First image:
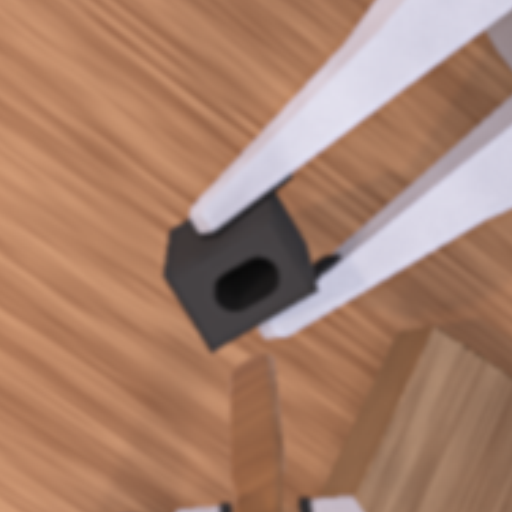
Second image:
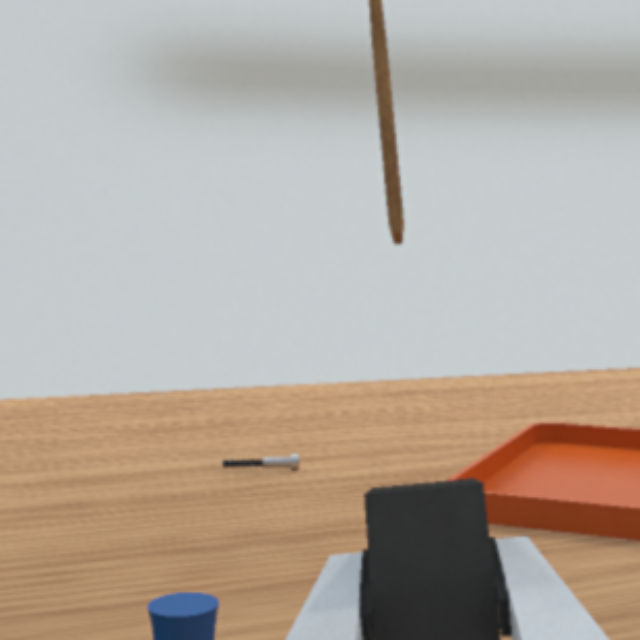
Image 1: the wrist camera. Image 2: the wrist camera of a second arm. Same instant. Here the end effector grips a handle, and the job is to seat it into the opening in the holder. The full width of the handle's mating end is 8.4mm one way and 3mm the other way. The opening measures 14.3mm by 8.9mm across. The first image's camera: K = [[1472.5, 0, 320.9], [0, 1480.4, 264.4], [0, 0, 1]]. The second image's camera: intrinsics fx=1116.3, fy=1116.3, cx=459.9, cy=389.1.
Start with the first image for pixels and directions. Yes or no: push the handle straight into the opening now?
Yes. It's lined up and straight, so guide it straight in.
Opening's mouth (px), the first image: (246, 284)
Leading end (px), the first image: (251, 362)
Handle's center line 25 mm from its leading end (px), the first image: (254, 414)
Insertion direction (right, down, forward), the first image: [-0.07, -0.25, 0.97]
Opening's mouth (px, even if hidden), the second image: (422, 498)
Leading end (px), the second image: (397, 238)
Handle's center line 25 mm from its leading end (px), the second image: (386, 123)
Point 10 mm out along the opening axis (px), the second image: (417, 442)
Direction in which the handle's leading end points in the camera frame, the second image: [0.10, 0.94, -0.34]
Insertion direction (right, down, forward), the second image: [0.10, 0.94, -0.33]
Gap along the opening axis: 49.8 mm
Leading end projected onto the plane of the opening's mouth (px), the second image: (421, 499)
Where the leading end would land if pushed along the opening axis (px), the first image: (246, 285)
